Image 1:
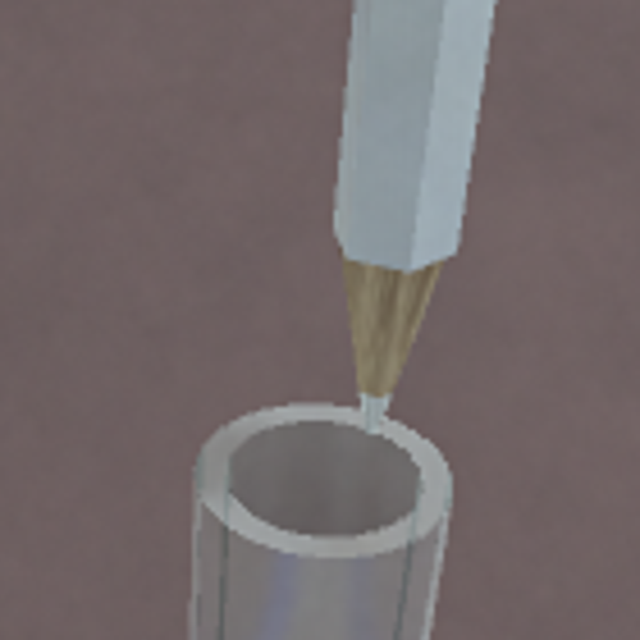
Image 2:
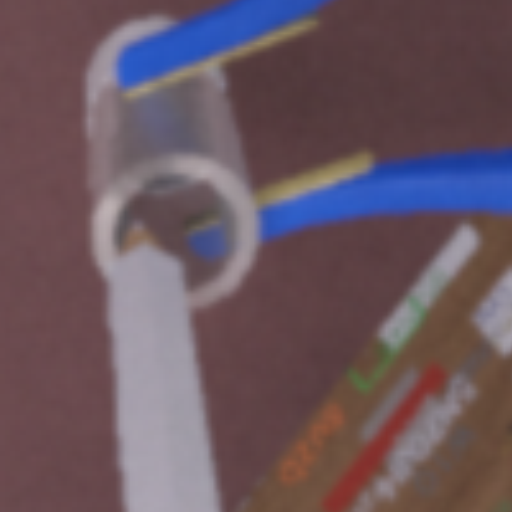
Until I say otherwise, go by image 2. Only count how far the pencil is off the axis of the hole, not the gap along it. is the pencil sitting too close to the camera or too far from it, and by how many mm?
too close to the camera, 3.0 mm
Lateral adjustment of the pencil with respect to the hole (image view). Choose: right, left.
Right
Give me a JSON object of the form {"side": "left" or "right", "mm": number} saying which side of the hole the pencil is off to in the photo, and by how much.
{"side": "left", "mm": 4.9}
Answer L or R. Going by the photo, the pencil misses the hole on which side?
L
